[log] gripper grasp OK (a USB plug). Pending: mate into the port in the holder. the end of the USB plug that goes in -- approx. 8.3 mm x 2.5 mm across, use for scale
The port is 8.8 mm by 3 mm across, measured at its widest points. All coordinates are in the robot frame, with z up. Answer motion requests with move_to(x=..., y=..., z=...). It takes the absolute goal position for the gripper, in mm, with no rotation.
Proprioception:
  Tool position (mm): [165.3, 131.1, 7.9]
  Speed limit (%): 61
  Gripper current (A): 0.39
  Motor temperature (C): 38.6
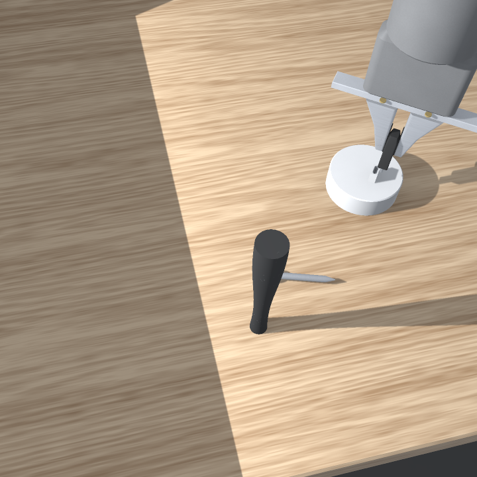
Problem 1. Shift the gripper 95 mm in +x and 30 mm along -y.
move_to(x=260.3, y=101.1, z=7.9)
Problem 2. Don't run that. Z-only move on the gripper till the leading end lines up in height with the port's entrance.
move_to(x=165.3, y=131.1, z=5.9)
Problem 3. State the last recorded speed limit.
61%
